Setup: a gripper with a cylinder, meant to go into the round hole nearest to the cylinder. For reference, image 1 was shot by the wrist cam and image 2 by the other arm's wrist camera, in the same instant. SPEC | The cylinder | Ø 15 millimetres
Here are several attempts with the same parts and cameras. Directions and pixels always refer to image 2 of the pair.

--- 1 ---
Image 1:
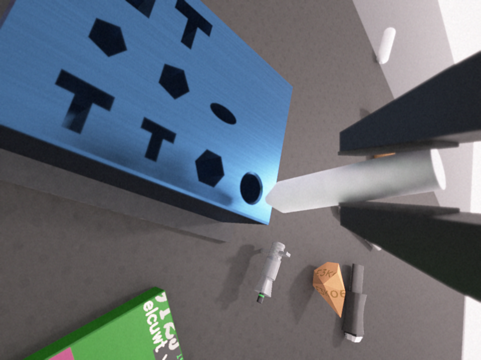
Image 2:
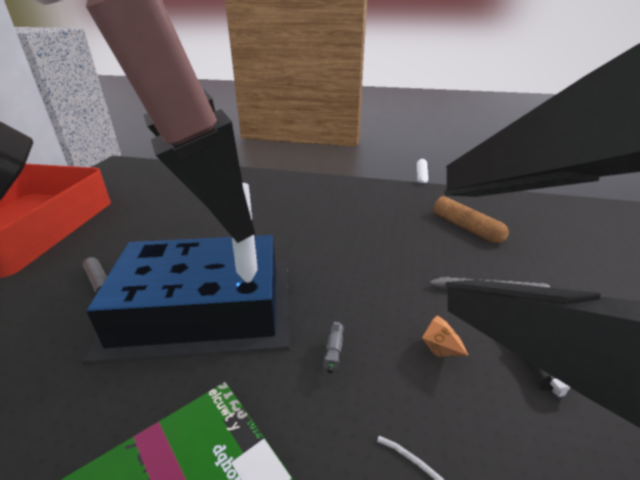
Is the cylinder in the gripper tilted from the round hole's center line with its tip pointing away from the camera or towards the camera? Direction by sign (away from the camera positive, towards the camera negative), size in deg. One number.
-8

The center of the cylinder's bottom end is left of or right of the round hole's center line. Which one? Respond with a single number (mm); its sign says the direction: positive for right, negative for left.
1
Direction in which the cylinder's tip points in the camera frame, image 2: [0.02, 0.91, 0.42]

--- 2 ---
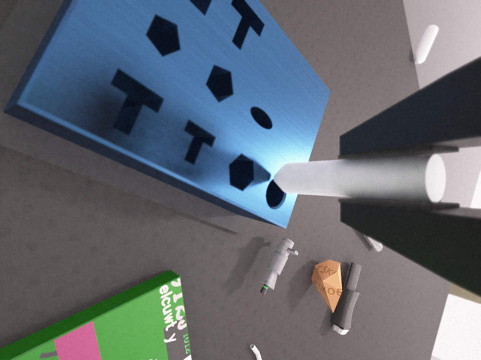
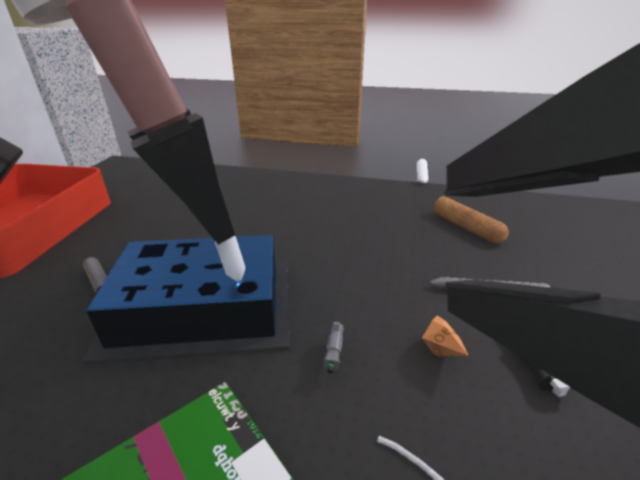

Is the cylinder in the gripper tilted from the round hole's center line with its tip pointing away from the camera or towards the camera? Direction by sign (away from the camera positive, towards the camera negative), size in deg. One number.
-4

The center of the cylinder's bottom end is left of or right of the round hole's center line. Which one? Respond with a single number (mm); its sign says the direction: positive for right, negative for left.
-5
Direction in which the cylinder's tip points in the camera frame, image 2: [0.16, 0.85, 0.51]

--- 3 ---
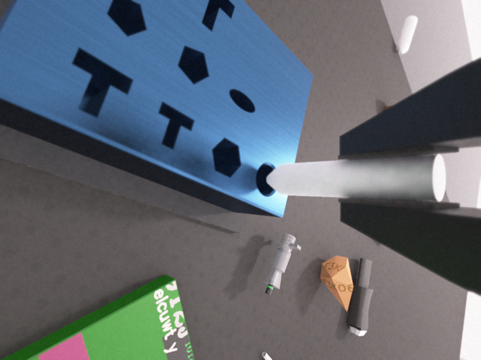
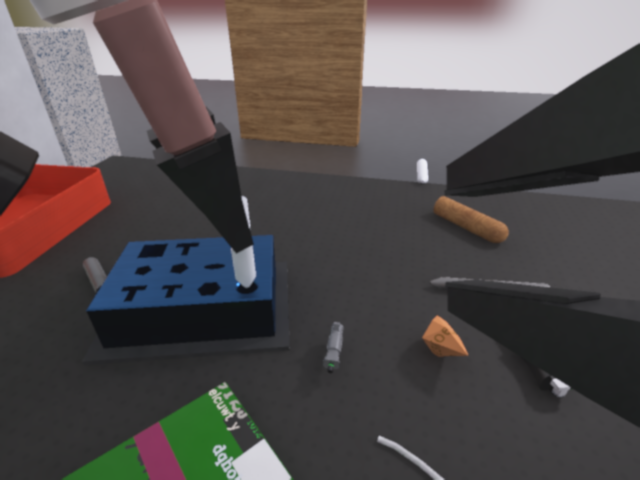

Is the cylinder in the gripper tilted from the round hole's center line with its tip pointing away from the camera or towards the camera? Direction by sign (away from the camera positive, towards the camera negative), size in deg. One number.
0

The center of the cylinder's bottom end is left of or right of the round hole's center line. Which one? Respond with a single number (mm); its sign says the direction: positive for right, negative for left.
0
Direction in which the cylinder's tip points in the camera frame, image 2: [0.00, 0.84, 0.54]
